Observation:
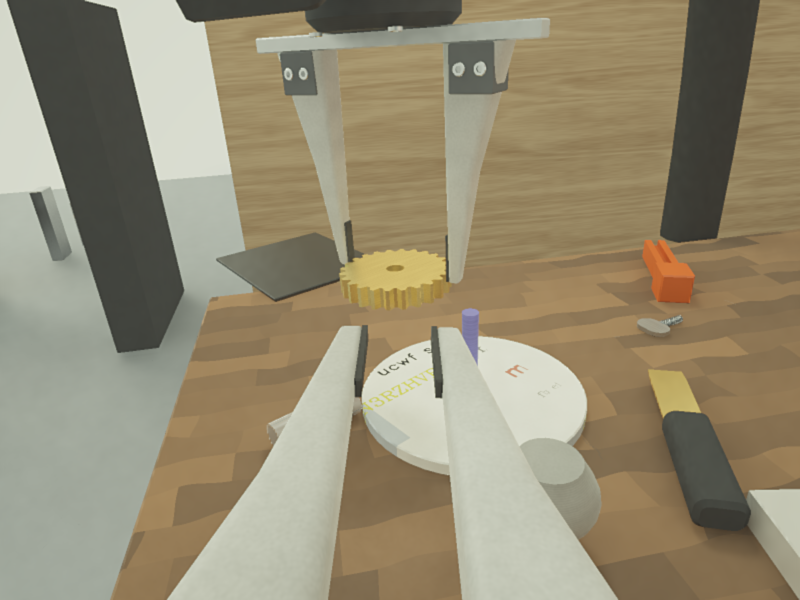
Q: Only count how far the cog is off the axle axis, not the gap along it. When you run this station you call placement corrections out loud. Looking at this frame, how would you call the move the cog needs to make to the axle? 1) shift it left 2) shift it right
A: 2
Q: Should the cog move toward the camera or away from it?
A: toward
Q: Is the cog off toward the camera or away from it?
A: away
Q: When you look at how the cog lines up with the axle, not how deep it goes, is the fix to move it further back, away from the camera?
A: No
